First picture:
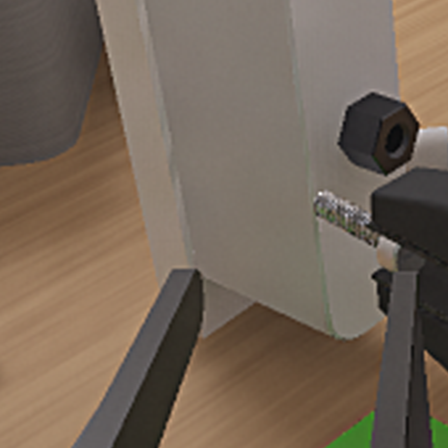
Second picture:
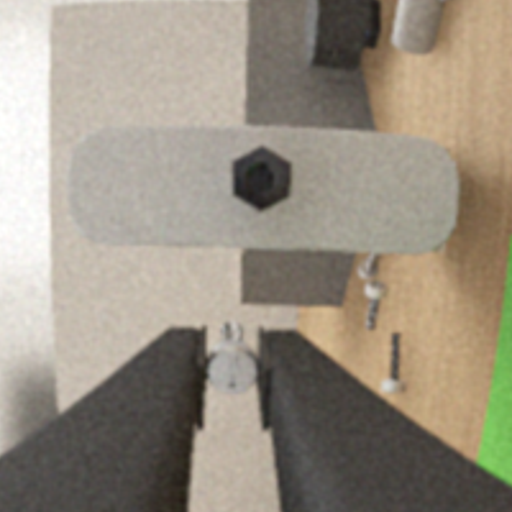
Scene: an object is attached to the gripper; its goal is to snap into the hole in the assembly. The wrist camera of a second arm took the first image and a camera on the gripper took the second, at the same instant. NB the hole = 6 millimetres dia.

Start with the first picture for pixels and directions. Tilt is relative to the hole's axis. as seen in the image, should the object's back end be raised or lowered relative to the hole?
it should be raised.
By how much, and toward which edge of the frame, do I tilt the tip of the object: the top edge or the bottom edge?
5° toward the bottom edge
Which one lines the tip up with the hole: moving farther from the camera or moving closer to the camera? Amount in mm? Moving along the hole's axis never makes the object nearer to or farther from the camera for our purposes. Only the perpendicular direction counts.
30 mm farther
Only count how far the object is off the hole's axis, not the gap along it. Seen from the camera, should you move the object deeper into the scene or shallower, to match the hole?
Deeper
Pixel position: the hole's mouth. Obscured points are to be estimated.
[397, 140]
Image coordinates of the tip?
[322, 203]
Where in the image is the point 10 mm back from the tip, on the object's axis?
[360, 223]
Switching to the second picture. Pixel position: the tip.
[231, 331]
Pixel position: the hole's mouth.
[261, 178]
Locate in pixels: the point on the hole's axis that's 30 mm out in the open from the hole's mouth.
[266, 173]
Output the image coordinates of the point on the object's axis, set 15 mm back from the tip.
[232, 355]
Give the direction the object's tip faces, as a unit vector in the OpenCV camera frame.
[-0.01, -0.32, 0.95]
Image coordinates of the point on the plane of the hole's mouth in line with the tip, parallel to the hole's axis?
[232, 321]
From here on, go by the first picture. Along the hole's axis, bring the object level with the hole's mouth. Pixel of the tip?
[281, 187]
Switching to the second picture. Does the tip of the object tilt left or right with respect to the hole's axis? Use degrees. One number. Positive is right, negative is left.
-2
